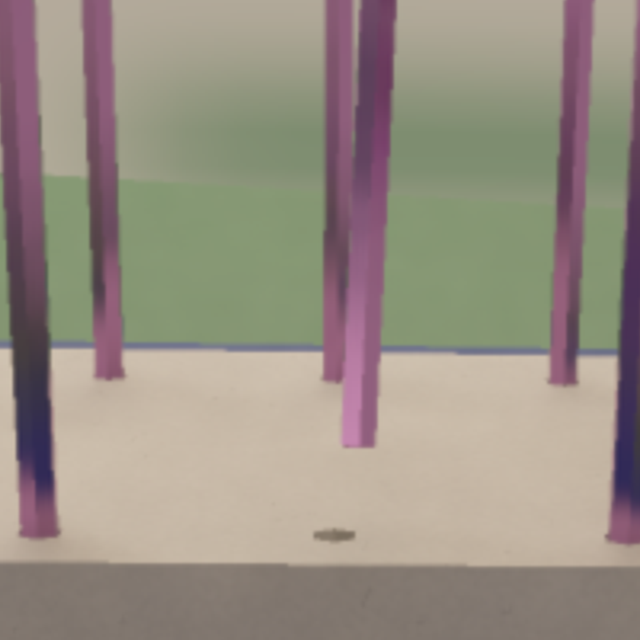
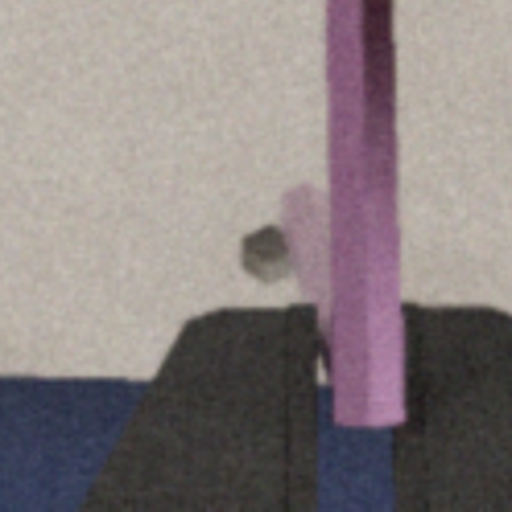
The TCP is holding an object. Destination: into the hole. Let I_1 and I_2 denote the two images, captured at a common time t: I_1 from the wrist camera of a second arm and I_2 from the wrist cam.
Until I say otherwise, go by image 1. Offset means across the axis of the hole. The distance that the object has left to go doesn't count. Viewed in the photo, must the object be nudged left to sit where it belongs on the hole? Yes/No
Yes
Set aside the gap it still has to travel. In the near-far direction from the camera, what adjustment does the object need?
Move it nearer the camera.
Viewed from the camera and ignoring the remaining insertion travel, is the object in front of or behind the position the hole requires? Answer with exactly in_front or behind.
behind
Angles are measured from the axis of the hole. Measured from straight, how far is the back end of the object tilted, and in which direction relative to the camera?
10.2°, away from the camera
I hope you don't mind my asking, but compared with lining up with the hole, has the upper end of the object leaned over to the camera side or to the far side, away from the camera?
Far side
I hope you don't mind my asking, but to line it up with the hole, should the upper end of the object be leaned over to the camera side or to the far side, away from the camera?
Camera side
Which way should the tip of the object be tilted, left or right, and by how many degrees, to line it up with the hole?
Right, 2.1 degrees
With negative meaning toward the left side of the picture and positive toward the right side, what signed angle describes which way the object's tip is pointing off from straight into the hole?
-2.1°
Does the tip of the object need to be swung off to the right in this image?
Yes.
